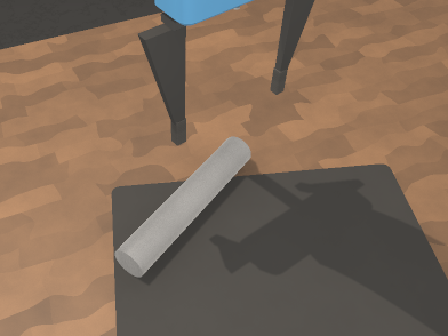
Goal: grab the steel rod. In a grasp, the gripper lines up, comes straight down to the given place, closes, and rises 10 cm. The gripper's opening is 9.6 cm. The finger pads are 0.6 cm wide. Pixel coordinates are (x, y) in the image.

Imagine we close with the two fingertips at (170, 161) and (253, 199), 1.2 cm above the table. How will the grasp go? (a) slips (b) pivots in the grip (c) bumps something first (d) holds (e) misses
b
